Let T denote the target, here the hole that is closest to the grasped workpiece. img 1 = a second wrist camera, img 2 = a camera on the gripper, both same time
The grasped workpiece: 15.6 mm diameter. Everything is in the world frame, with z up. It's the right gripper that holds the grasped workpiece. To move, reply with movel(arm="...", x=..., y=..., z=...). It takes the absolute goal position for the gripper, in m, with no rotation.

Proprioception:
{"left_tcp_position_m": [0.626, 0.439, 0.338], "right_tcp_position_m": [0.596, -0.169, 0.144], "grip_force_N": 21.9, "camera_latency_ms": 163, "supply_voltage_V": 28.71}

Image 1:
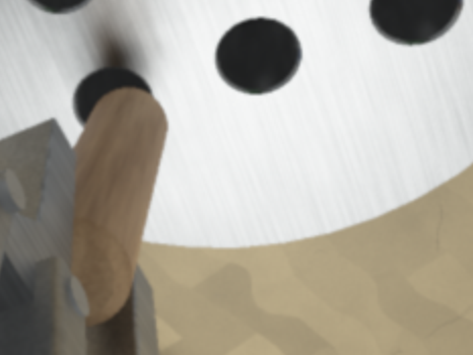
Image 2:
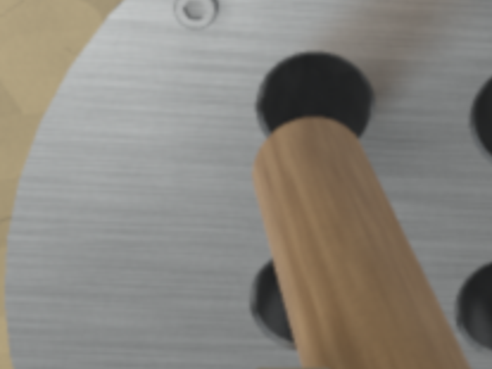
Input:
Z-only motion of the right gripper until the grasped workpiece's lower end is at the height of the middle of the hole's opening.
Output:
movel(arm="right", x=0.596, y=-0.169, z=0.132)
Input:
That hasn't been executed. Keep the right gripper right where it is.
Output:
movel(arm="right", x=0.596, y=-0.169, z=0.144)
